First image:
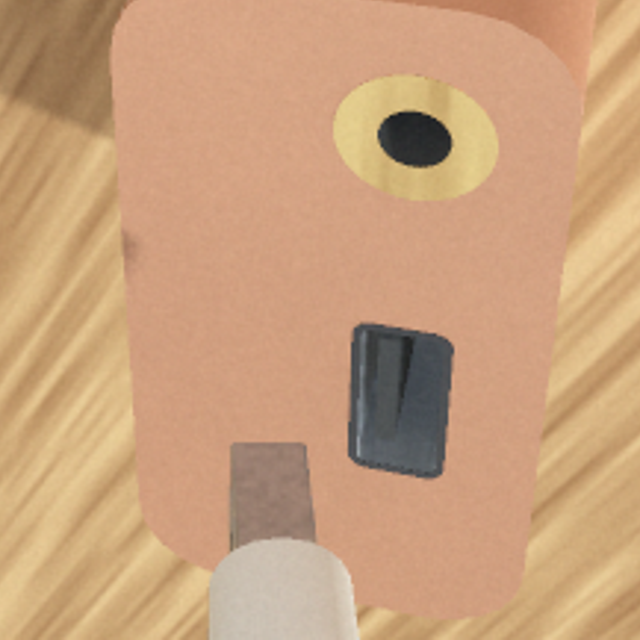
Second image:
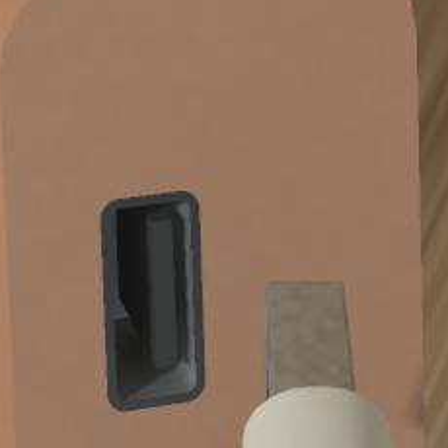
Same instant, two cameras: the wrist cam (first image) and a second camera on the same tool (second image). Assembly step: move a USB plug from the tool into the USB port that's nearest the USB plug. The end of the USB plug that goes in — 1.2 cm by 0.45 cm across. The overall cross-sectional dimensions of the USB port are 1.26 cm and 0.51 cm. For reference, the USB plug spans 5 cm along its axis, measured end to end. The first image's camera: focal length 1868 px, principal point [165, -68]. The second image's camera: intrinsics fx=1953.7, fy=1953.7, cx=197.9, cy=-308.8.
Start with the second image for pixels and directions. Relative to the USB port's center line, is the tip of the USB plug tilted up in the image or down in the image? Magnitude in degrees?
Up, 15 degrees

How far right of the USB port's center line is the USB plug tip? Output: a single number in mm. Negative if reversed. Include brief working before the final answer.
Tip at [302, 362], USB port at [153, 301]
Gap along the axis ≈ 10.9 mm
Pushed straight in, it lands at [250, 288]
Its miss has a component of 97.3 px right
Scale that way ≈ 15.43 px/mm
Offset = 97.3 / 15.43 = 6.3 mm
Answer: 6.3

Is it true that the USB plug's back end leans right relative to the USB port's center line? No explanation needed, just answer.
No

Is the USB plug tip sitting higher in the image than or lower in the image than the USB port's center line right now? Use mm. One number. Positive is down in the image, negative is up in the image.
-0.2

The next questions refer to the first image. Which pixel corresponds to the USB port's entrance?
[399, 402]

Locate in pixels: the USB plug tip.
[266, 523]

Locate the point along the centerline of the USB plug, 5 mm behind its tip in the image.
[270, 580]

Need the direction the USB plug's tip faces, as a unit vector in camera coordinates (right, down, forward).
[0.00, -0.36, 0.93]

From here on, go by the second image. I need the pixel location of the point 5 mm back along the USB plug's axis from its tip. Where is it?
[307, 424]

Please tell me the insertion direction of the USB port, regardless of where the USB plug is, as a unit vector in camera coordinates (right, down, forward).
[-0.25, -0.10, 0.96]

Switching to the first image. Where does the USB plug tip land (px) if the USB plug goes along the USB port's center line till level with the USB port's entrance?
[301, 384]

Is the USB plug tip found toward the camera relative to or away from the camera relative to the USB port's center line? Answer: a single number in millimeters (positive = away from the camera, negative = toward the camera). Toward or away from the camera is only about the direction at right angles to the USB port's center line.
0.7

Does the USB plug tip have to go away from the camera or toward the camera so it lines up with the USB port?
Toward

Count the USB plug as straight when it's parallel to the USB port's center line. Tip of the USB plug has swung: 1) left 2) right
1

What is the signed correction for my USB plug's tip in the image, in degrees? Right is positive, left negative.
13°
